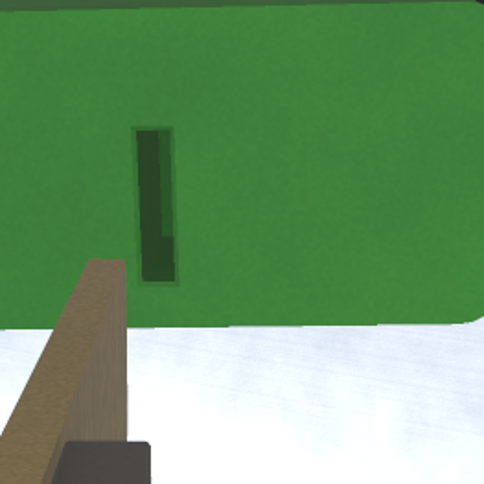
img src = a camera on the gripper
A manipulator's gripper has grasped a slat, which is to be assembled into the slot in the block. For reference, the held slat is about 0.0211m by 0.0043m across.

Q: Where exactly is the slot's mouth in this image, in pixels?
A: (155, 207)
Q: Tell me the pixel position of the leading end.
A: (109, 347)
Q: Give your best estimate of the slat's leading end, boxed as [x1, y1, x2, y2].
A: [89, 258, 128, 433]
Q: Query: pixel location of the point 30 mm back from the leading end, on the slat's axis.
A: (86, 414)
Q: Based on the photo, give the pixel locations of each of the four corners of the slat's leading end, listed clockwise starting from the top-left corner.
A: (89, 258), (125, 258), (128, 433), (92, 432)
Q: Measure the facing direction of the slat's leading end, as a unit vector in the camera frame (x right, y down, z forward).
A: [0.01, -0.29, 0.96]
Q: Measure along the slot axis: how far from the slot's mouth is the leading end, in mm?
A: Can't tell exactly when looking along the axis: probably 27 to 51 mm. A side view would settle it.
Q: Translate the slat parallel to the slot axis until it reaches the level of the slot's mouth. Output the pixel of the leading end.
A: (143, 271)
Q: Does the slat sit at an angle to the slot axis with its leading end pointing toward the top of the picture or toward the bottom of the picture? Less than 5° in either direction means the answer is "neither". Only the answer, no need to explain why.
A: neither
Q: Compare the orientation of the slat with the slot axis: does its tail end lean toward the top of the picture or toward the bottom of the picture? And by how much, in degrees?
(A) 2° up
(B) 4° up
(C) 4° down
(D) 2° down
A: A
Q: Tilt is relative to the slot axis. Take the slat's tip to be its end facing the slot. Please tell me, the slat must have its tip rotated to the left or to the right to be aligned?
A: To the right.
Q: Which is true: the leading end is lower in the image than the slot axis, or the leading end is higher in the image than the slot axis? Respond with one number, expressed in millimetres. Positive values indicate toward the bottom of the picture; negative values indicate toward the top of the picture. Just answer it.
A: 9.2
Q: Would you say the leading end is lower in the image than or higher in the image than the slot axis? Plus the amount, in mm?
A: Lower, 9.2 mm
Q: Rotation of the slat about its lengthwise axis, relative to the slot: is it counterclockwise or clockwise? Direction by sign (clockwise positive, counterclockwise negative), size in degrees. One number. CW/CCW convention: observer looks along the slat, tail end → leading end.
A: 1
